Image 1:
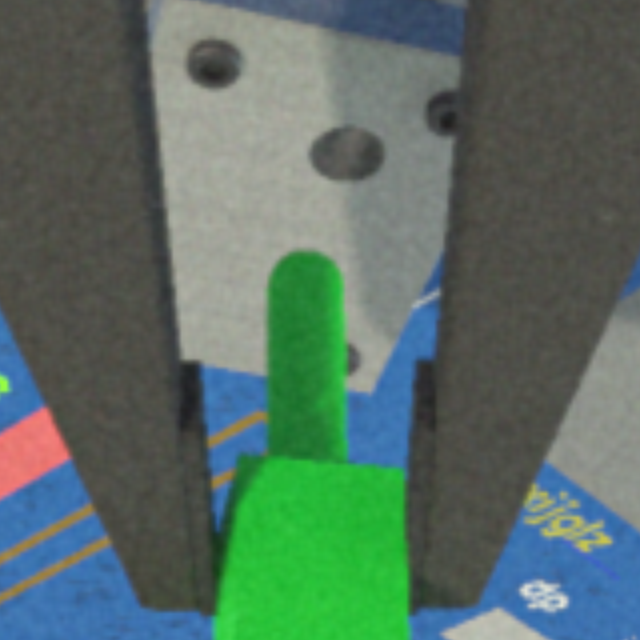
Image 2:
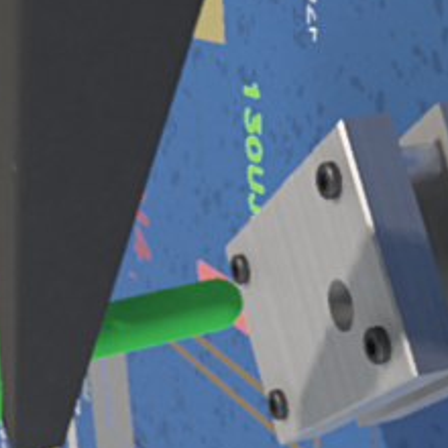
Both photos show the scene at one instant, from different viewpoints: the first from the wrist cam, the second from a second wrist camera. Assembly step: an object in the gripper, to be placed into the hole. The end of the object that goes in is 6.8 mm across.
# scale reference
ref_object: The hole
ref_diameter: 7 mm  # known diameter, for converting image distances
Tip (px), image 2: [240, 297]
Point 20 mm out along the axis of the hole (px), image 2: [195, 335]
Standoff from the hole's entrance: 12.5 mm
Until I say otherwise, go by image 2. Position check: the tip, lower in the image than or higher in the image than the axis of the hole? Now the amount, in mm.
3.6 mm higher
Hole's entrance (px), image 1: [347, 155]
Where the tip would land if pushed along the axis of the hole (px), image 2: [330, 279]
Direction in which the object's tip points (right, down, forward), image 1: [0.00, -0.90, 0.43]
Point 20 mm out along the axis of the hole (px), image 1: [351, 326]
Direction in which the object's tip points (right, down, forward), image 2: [0.97, -0.23, 0.10]
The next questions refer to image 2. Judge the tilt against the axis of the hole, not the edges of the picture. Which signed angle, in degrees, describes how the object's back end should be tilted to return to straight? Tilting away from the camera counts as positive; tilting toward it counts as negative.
-3.4°
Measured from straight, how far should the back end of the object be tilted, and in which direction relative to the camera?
3.4°, toward the camera
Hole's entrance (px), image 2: [340, 305]
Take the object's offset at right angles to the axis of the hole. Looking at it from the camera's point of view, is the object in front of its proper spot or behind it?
behind
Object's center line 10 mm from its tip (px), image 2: [166, 315]
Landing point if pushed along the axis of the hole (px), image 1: [304, 152]
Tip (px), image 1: [305, 257]
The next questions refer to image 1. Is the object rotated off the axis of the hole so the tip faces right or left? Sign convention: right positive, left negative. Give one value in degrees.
0.3
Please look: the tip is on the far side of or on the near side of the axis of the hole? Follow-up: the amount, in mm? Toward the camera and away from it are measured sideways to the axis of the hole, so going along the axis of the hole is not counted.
0.4 mm to the near side
